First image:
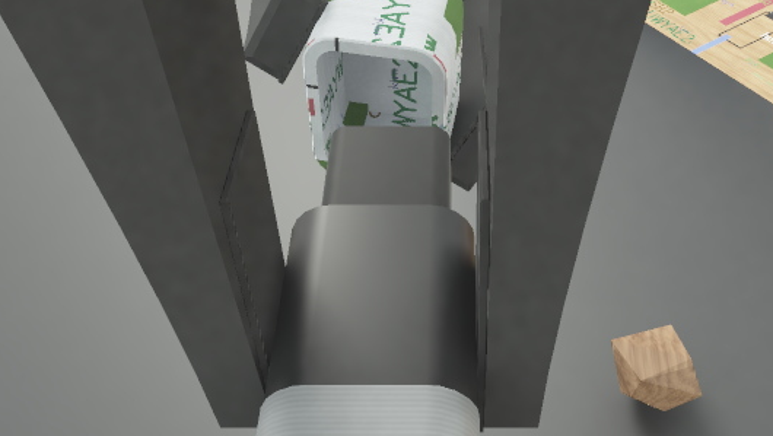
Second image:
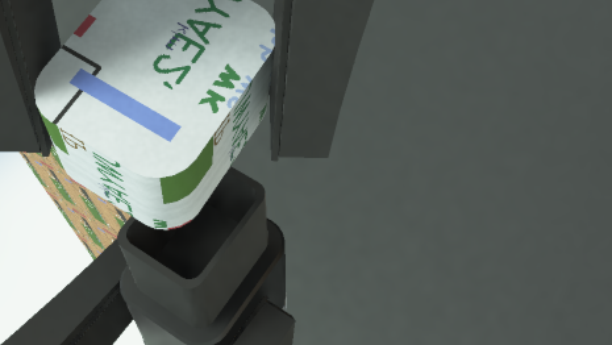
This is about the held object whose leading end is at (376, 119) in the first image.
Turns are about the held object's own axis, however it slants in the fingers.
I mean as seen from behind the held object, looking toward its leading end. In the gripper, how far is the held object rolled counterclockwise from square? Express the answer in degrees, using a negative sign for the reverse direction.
-31
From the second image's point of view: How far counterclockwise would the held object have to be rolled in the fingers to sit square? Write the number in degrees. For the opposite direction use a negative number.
31
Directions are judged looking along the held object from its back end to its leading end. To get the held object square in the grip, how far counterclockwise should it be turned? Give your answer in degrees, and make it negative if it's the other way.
31
